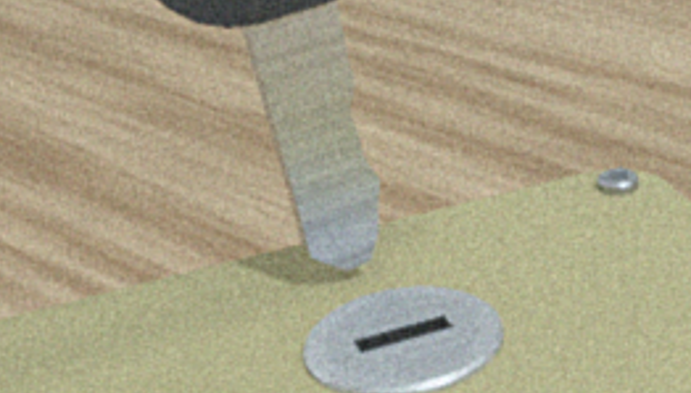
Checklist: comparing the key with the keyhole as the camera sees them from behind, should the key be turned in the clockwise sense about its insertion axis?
Yes
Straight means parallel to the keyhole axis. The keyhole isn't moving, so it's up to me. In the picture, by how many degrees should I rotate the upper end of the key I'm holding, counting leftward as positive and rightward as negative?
-4°
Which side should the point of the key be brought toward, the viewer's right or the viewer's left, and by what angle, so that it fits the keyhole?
The viewer's left, 4°
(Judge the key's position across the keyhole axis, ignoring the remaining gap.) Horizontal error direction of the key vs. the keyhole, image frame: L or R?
L
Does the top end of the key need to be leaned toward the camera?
No
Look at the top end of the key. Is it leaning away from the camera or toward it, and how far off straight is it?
Toward the camera, 2 degrees
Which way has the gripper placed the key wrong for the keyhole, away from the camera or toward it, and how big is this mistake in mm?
Away from the camera, 14 mm.
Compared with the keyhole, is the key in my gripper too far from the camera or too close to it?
It's too far from the camera.
